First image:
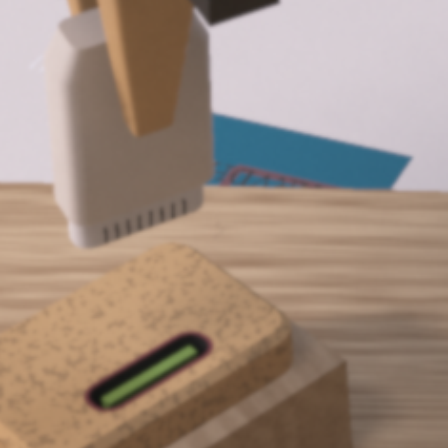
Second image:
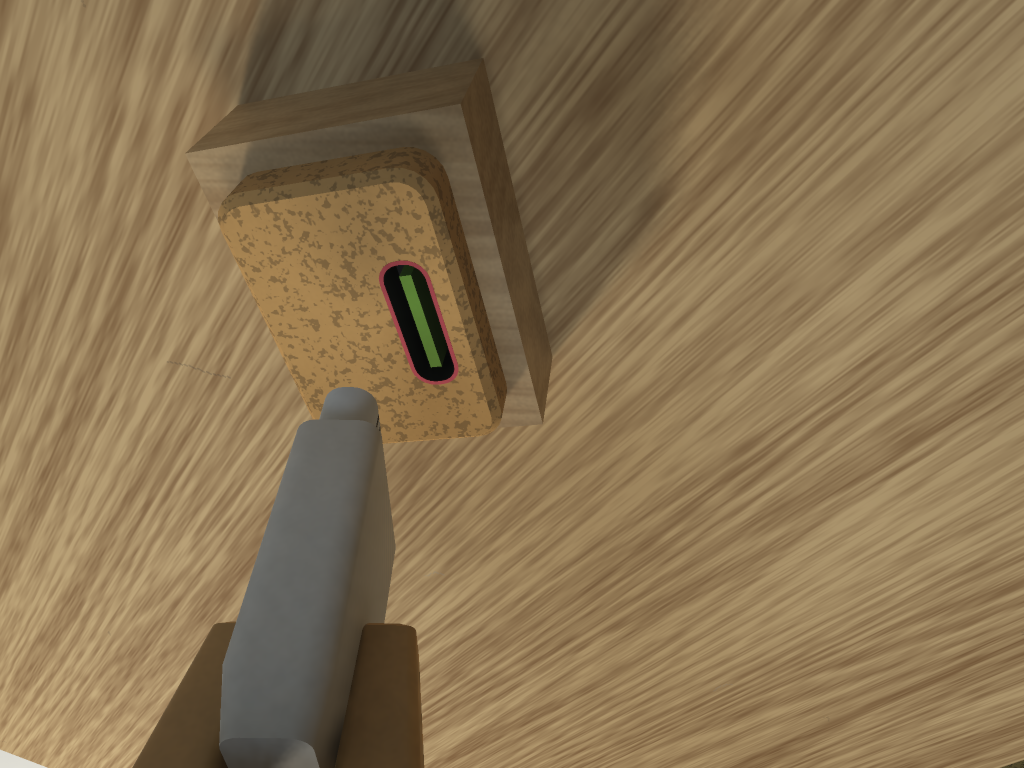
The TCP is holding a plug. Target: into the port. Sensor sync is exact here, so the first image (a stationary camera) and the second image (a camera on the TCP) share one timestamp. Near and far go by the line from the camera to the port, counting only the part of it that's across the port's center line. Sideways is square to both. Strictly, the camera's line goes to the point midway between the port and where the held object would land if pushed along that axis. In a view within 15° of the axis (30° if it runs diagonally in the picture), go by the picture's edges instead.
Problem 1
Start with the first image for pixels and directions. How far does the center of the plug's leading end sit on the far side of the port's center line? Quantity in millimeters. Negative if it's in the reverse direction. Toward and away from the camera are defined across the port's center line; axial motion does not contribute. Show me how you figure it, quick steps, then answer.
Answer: The first image: tip at x=137, y=218, port at x=149, y=371
The second image: tip at x=359, y=452, port at x=420, y=326
Let g be the gap along the axis, d the offset away from the first image's camera, and s the offset to the right in the first image
s ≈ 1.0 mm
In the first image it looks 24.6 mm out along the axis: 0.75 g + 0.66 d = 24.6
In the second image it looks -1.7 mm across the axis (right is positive): -1.0 d - 0.01 s = -1.7
Solving: g = 31.3 mm, d = 1.7 mm
Final answer: 1.7
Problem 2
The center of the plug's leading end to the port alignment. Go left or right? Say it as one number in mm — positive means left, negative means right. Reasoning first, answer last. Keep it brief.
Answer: Tip at x=137, y=218, port at x=149, y=371
Gap along the axis ≈ 31.2 mm
Pushed straight in, it lands at x=154, y=363
Its miss has a component of 5.8 px right
Scale that way ≈ 6.1 px/mm
Offset = 5.8 / 6.1 = 1.0 mm
Final answer: 1.0
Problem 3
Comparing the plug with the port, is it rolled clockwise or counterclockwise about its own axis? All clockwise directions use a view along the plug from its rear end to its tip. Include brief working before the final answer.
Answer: Across its tip, its midline runs from x=72, y=241 to x=201, y=195
Matched to the port, that would run from x=80, y=251 to x=192, y=186
So it's rolled about 13° clockwise
Final answer: Clockwise
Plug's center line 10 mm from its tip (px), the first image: x=134, y=173
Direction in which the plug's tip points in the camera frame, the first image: [-0.09, 0.78, 0.62]
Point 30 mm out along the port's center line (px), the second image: x=371, y=454
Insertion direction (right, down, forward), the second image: [0.13, -0.63, 0.77]
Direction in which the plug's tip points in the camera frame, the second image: [0.01, -0.63, 0.77]
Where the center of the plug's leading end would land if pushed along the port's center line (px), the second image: x=412, y=317
